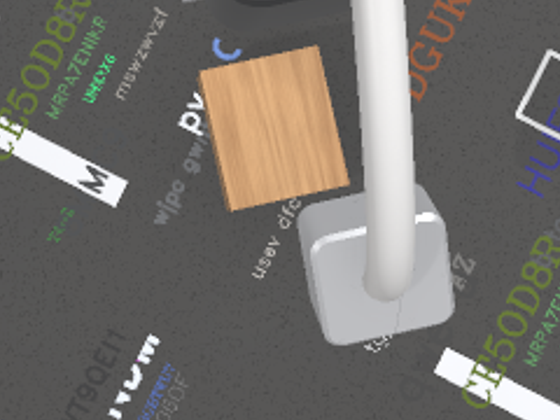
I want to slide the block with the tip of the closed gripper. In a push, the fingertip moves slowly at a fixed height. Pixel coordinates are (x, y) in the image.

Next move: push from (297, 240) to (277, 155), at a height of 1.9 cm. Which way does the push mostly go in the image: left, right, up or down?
up

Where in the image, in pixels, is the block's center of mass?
(271, 130)

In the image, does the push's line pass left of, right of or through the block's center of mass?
Through it

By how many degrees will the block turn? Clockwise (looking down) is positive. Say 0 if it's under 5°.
0
